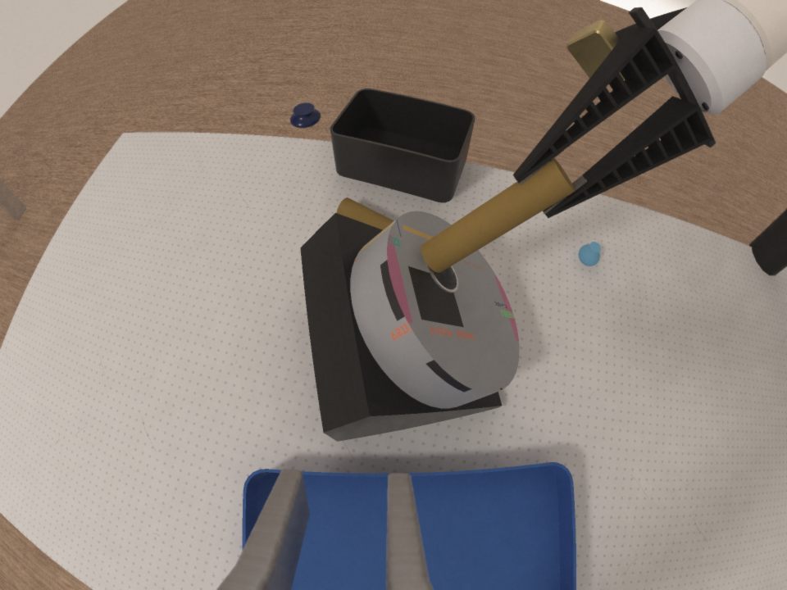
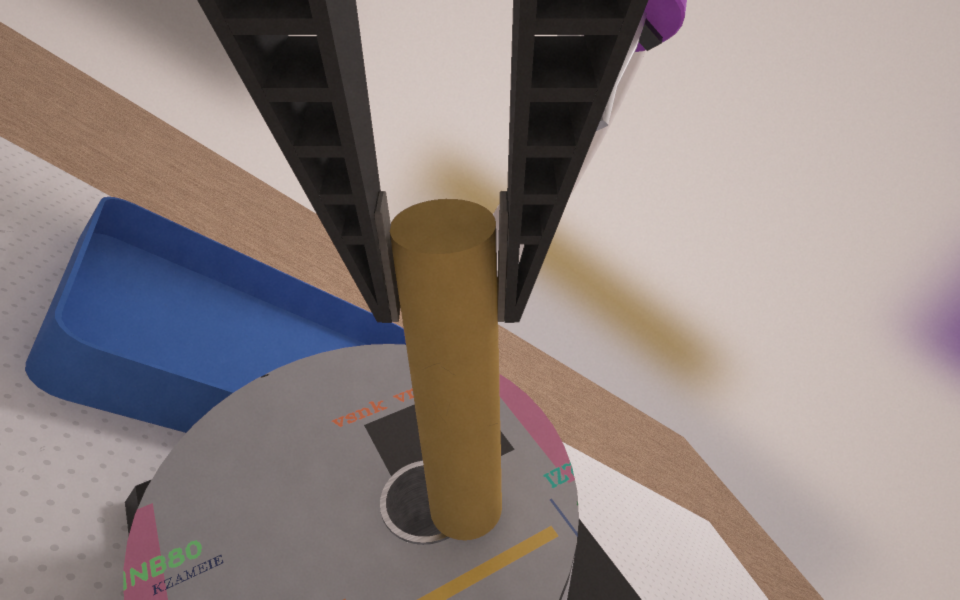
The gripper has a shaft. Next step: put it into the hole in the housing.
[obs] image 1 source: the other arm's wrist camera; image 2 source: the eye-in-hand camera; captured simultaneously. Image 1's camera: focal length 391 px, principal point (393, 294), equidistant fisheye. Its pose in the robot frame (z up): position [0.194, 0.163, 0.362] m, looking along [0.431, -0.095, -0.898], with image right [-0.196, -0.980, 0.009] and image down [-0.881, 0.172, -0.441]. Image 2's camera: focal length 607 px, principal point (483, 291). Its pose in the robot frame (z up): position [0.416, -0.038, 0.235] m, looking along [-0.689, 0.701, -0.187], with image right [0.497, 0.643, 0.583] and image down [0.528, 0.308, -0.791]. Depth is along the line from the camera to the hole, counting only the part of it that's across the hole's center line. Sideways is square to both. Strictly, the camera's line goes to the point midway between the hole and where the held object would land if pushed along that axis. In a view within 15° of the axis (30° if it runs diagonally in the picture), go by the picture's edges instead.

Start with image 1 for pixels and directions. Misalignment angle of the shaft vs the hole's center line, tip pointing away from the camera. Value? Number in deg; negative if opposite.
-1

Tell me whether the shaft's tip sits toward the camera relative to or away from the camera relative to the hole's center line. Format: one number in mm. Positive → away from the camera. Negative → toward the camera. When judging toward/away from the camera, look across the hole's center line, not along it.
-2.9

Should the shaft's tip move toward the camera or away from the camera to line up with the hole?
away

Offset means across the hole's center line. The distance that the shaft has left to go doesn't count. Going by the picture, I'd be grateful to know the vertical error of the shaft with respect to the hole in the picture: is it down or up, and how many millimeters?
Up, 12.4 mm
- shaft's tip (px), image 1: (432, 257)
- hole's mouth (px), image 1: (444, 272)
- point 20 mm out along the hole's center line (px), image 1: (467, 257)
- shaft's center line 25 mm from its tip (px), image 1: (462, 239)
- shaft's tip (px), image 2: (466, 507)
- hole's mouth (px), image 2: (426, 498)
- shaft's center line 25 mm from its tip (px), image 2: (461, 455)
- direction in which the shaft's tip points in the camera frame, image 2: [0.03, 0.80, 0.61]
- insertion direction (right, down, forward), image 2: [0.00, 0.79, 0.61]
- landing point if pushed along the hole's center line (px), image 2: (466, 507)
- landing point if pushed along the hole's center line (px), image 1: (432, 258)
